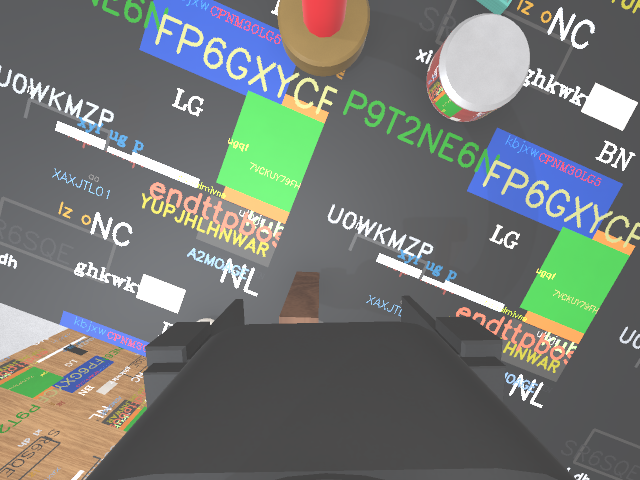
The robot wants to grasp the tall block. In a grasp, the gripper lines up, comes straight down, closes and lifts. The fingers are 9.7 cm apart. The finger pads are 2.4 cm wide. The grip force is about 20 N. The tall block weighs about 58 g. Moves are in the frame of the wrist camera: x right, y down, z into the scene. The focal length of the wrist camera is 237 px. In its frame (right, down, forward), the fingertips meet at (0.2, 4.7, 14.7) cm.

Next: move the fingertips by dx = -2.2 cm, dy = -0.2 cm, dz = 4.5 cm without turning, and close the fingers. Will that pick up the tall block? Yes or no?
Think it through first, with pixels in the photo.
Open fingertips: (236, 296) and (355, 294)
Their height above the table: 8.6 cm
Way in: clear.
The fingers overlap it by 3.3 cm from their tips.
Width at the pads: 2.7 cm
Once gripped, the pads press on it head-on.
Weight: about 58 g
Center of mass: (304, 304), 1.3 cm horizontally from the middle of where it's gripped
The pads can hold that.
Answer: Yes

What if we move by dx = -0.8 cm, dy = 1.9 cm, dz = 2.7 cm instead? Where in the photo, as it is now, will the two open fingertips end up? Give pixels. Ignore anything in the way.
(246, 330) and (377, 327)

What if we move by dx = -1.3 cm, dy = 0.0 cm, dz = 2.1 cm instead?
(236, 307) and (372, 304)
